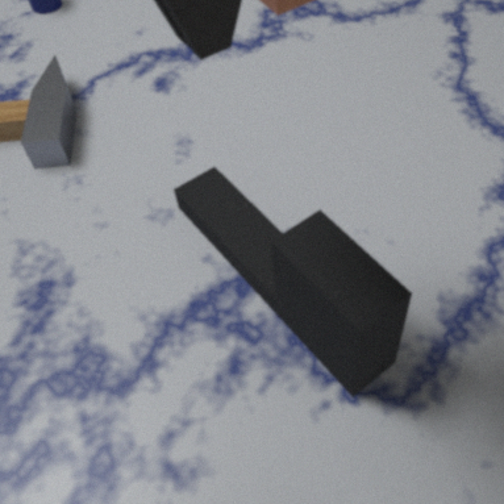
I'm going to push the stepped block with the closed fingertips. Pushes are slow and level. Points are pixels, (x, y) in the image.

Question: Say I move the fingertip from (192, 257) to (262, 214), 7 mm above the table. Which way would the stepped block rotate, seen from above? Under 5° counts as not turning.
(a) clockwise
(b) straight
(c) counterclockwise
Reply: a
